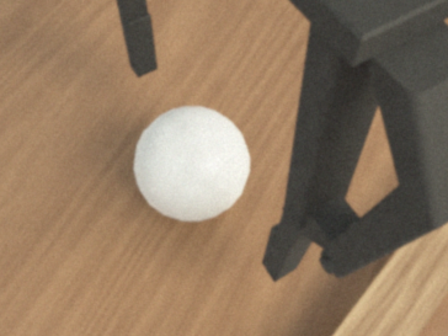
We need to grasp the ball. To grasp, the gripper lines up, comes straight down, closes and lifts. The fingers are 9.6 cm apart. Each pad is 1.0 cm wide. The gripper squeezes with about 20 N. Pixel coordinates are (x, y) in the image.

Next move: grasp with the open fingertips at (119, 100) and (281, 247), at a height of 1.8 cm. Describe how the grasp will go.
It's held firmly, and lifts cleanly.
